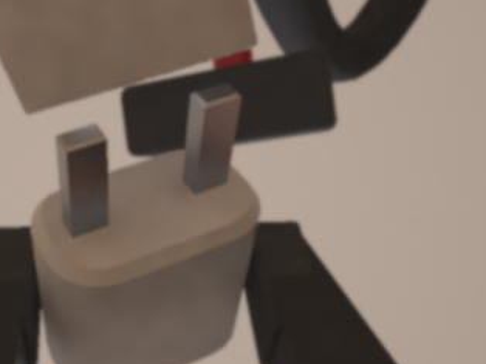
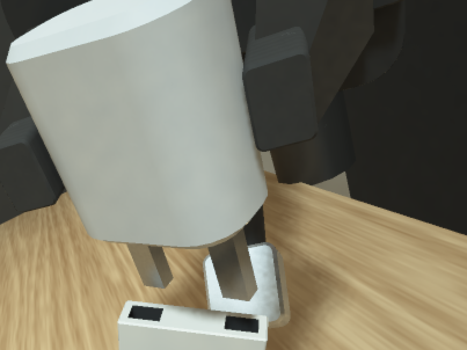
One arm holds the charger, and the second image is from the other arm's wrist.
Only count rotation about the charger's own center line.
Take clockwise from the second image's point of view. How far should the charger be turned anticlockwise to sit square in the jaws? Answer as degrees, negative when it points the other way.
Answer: 24
